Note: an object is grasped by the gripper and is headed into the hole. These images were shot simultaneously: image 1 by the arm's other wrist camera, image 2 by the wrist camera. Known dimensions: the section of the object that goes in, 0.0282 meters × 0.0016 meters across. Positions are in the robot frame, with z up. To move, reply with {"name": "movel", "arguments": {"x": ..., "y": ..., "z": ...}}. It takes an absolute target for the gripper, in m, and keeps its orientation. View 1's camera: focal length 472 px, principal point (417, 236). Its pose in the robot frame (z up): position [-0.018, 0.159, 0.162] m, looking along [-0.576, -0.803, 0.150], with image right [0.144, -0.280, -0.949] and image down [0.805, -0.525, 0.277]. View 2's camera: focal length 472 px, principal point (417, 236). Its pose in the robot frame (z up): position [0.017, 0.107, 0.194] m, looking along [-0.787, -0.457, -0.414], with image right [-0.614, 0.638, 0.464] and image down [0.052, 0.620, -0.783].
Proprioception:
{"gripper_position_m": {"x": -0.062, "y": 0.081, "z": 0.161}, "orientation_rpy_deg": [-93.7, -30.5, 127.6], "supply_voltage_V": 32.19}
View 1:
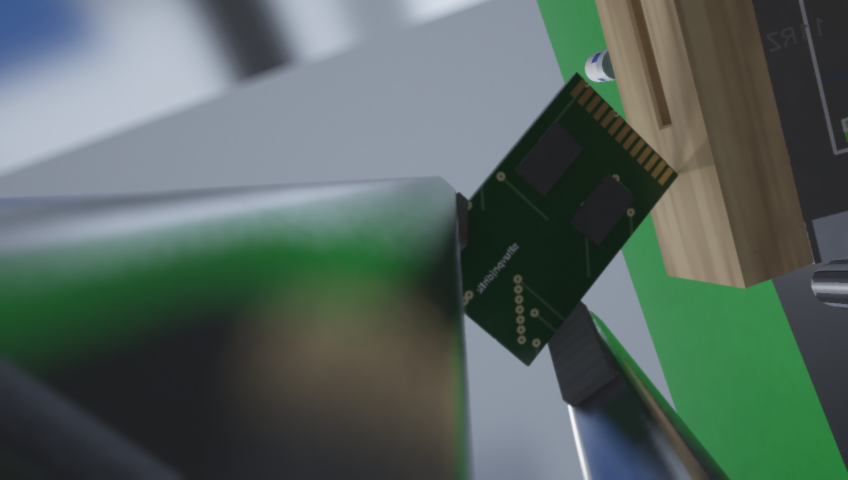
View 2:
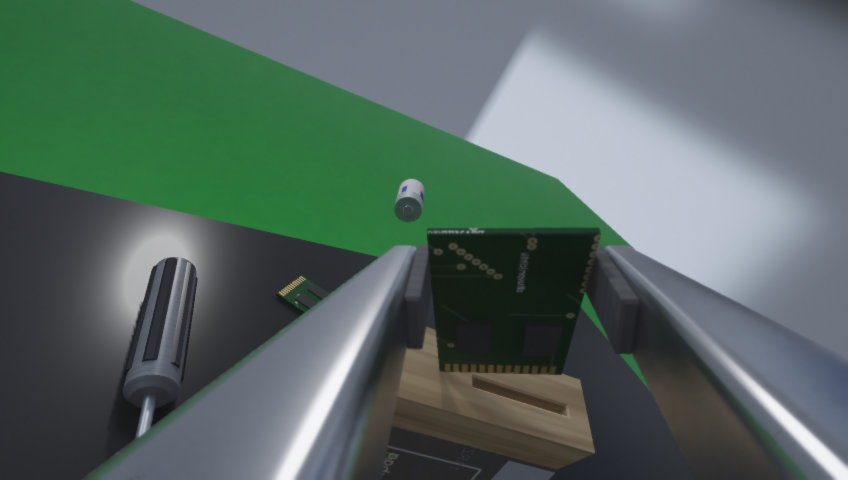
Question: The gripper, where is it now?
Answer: {"x": -0.062, "y": 0.081, "z": 0.161}

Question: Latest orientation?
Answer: [-93.7, -30.5, 127.6]

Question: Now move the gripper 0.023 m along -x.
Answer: {"name": "movel", "arguments": {"x": -0.085, "y": 0.081, "z": 0.161}}

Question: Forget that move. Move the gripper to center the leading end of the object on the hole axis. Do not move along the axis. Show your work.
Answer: Now at {"x": -0.062, "y": 0.081, "z": 0.161}
Move by {"x": -0.010, "y": 0.008, "z": 0.000}
x: -0.062 - 0.010 = -0.072
y: 0.081 + 0.008 = 0.089
z: 0.161 + 0.000 = 0.161
Answer: {"name": "movel", "arguments": {"x": -0.072, "y": 0.089, "z": 0.161}}
